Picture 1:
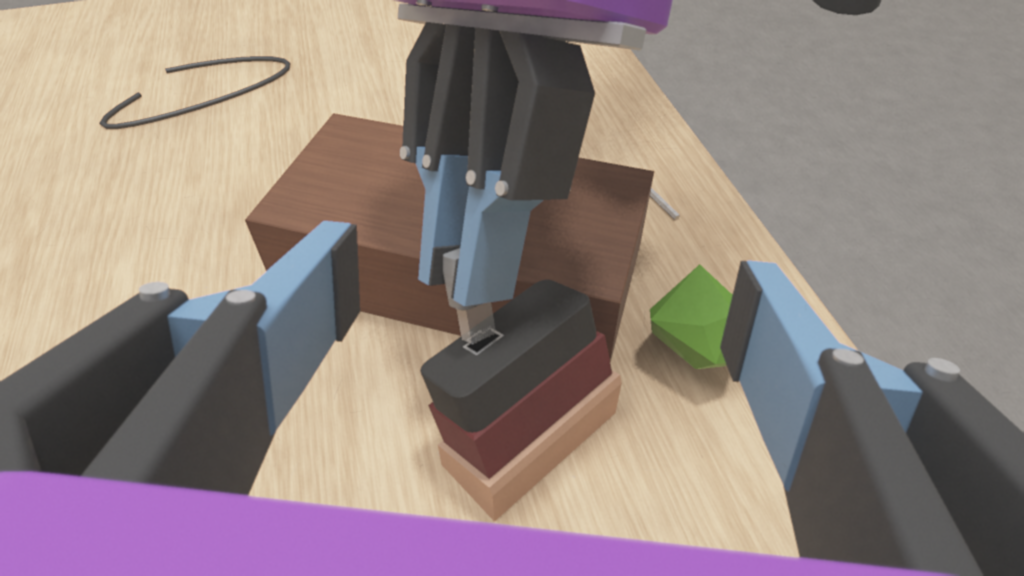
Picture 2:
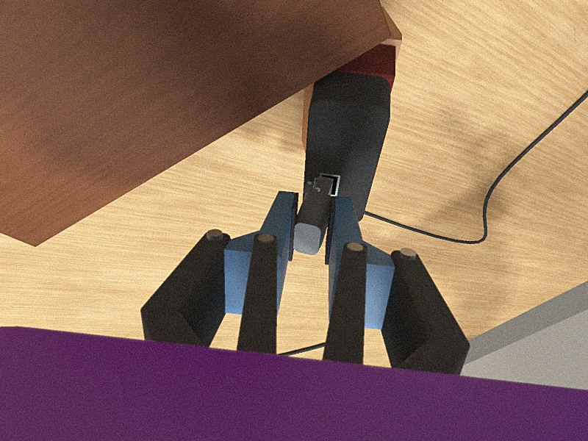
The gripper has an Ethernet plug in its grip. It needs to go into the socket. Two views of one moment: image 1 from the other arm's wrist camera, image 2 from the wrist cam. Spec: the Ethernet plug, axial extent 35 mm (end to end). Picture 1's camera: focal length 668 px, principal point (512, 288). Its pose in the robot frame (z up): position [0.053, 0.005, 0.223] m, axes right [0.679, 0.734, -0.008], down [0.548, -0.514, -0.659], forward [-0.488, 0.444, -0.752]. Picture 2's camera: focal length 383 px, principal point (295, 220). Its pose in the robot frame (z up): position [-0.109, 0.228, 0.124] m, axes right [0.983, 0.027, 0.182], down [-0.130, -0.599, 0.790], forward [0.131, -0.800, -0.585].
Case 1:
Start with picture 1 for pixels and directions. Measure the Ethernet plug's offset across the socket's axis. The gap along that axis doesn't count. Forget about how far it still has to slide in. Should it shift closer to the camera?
Yes

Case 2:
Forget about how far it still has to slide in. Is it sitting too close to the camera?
No

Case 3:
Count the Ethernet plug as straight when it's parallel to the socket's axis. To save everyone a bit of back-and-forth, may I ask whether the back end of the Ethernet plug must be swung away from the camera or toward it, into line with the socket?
Toward

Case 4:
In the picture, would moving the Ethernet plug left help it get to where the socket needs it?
No

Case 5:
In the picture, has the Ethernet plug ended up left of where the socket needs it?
Yes

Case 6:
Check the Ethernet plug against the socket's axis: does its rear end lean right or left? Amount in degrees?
8 degrees right
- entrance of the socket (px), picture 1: (483, 341)
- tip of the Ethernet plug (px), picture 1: (479, 336)
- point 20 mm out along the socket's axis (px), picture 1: (469, 300)
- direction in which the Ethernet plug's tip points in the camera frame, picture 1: [0.13, 0.92, 0.36]
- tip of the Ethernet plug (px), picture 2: (324, 187)
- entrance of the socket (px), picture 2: (328, 185)
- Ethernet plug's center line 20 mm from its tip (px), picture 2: (315, 215)
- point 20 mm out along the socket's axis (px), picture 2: (323, 220)
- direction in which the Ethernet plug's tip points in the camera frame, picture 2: [0.25, -0.62, 0.74]
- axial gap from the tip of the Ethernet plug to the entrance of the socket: 2 mm
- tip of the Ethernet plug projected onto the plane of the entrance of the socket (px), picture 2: (324, 185)
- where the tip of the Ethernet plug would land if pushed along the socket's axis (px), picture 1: (480, 340)
